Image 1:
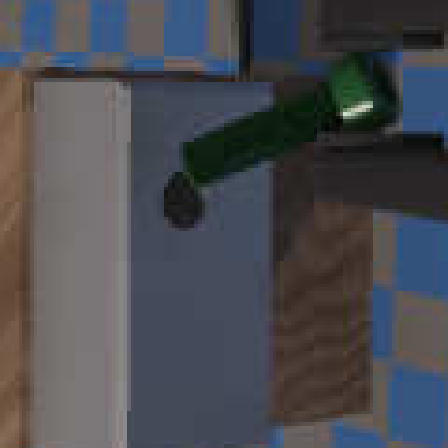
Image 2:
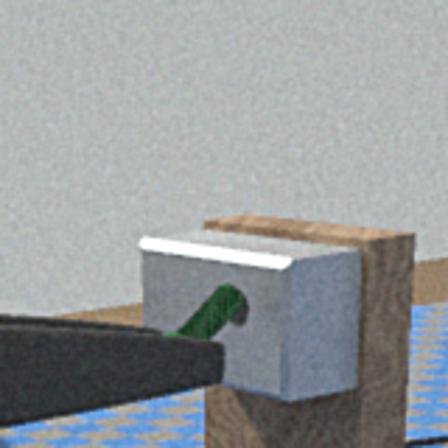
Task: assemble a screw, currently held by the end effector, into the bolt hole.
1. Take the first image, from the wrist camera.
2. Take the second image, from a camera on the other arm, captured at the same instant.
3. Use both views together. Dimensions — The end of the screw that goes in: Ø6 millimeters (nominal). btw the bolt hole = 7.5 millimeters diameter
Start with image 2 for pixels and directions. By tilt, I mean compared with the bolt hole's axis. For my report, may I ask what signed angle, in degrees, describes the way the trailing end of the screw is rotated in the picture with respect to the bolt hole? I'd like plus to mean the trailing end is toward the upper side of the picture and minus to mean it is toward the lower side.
-23°

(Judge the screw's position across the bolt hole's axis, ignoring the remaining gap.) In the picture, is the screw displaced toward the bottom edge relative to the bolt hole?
No

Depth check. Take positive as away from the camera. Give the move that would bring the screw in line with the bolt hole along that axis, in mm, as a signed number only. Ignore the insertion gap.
+5.0

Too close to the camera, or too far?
Too close.

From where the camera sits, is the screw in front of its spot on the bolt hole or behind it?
in front

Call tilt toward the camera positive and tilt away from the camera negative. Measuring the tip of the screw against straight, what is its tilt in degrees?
-19°

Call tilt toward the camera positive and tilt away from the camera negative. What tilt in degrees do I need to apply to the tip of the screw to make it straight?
+19°

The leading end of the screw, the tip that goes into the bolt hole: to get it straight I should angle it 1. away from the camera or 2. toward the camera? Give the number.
2
